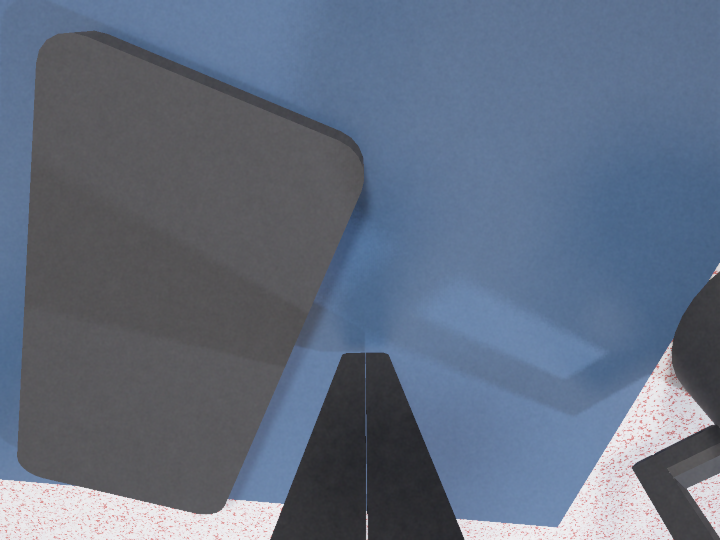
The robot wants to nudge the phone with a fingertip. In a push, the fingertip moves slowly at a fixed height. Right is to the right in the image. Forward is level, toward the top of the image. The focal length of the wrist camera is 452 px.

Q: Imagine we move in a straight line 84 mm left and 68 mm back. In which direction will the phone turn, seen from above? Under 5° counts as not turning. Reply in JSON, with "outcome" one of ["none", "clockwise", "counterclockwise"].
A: {"outcome": "clockwise"}

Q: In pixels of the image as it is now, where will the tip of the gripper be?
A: (149, 492)

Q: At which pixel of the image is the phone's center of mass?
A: (163, 338)
